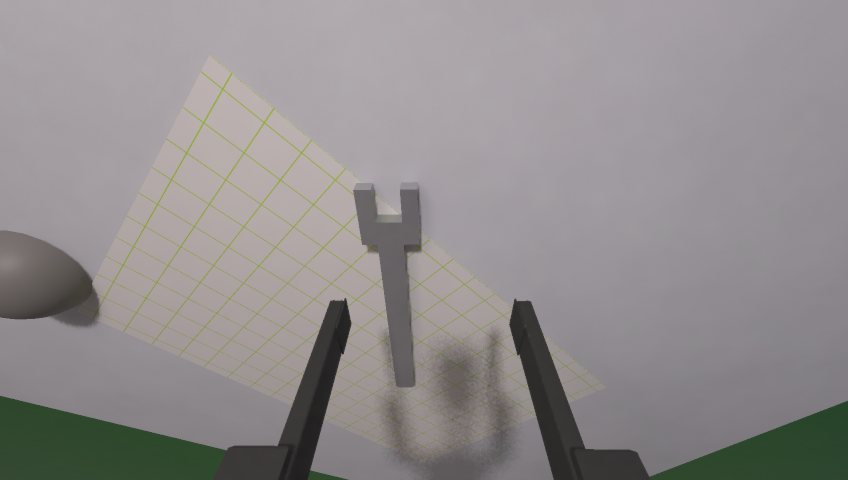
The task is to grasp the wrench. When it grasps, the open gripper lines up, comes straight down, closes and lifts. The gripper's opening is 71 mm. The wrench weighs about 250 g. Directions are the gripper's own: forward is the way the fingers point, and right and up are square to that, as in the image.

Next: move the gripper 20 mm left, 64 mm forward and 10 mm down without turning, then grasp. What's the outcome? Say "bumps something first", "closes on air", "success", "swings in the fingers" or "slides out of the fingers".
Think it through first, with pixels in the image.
Open fingertips: [342, 246] and [455, 246]
Their height above the table: 5 mm
Way in: clear.
The fingers overlap it by 5 mm from their tips.
Width at the pads: 34 mm
Once gripped, the pads press on it head-on.
Weight: about 250 g
Center of mass: [397, 298], 48 mm horizontally from the middle of where it's gripped
The pads can hold that.
Answer: success

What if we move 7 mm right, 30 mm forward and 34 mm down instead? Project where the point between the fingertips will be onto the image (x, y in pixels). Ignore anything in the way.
[442, 313]

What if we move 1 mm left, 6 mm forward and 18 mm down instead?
[428, 327]

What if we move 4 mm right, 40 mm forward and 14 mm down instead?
[437, 275]

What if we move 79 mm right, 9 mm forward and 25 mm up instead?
[623, 252]

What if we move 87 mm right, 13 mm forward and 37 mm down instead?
[592, 341]

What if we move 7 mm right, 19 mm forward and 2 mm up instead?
[444, 280]

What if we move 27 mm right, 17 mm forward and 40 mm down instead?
[478, 339]
